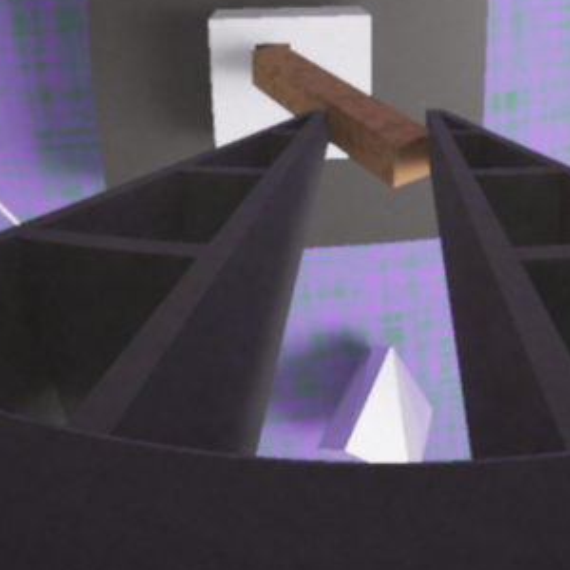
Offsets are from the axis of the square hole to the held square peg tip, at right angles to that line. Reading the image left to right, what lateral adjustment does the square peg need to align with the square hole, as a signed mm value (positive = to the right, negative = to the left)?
+1.3 mm
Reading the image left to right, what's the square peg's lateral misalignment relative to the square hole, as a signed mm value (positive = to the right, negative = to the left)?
-1.3 mm
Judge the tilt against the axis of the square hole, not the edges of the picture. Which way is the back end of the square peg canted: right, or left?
It's canted right.
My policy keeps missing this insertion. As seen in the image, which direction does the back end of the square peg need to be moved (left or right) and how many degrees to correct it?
Left, 29 degrees
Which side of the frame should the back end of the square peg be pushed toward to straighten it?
Left
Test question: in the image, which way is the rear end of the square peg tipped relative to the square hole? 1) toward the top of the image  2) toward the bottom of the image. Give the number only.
2
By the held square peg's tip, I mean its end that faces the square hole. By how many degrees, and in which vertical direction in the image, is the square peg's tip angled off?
9° up
